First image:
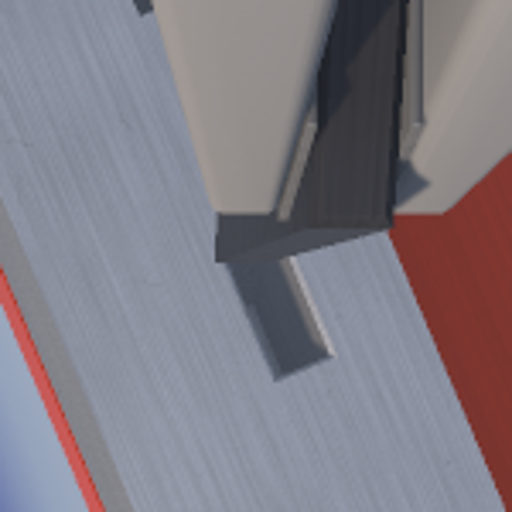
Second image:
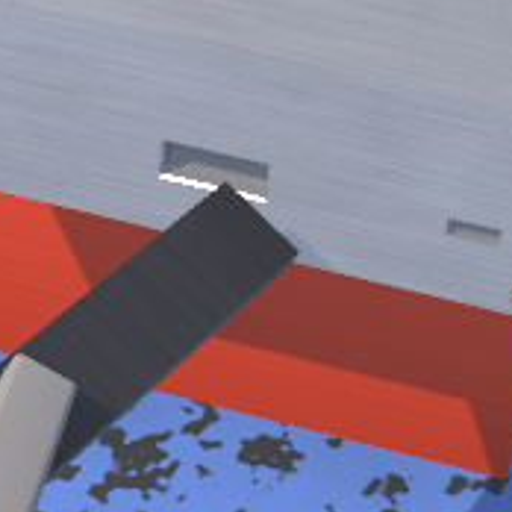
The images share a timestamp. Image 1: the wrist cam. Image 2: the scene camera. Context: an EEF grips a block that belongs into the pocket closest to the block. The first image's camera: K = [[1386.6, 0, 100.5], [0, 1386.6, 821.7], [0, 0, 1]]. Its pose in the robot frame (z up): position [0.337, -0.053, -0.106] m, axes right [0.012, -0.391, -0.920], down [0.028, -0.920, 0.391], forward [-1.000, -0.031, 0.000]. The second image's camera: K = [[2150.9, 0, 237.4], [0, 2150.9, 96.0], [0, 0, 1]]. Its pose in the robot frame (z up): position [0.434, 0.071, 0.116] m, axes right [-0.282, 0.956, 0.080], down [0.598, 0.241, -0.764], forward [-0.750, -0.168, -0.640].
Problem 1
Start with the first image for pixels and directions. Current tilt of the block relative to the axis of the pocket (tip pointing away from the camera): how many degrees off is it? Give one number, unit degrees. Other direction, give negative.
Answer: 19

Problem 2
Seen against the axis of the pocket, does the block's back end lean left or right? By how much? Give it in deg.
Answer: Right, 6°

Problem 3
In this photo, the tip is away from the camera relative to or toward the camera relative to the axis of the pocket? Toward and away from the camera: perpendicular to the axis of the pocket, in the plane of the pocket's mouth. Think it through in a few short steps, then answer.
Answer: The first image: tip at [242, 187], pocket at [276, 300]
The second image: tip at [256, 225], pocket at [214, 171]
Let g be the gap along the axis, d the offset away from the first image's camera, and s the offset to the right in the first image
s ≈ -8.7 mm
In the first image it looks 12.1 mm out along the axis: 0.37 g + 0.93 d + 0.05 s = 12.1
In the second image it looks 6.2 mm out along the axis: 0.68 g + 0.32 d + 0.66 s = 6.2
Solving: g = 13.8 mm, d = 8.0 mm
So: Away

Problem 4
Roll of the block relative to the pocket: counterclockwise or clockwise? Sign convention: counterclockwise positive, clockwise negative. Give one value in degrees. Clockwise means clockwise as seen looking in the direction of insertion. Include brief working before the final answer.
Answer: Across its tip, its midline runs from [240, 256] to [245, 117]
Matched to the pocket, that would run from [264, 250] to [219, 122]
So it's rolled about 23° clockwise
So: -23
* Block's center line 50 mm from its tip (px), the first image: [300, 144]
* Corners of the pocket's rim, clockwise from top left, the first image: [221, 247], [275, 224], [331, 353], [277, 376]
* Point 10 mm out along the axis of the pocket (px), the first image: [285, 273]
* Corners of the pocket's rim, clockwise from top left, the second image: [164, 142], [267, 167], [264, 199], [162, 175]
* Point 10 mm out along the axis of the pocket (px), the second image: [200, 205]
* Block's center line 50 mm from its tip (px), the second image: [98, 359]
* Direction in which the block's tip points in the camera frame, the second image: [0.54, -0.41, 0.74]
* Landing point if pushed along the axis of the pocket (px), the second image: [274, 178]
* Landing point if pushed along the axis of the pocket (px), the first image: [233, 230]

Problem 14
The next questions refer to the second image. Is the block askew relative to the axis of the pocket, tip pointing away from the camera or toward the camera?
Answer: Away
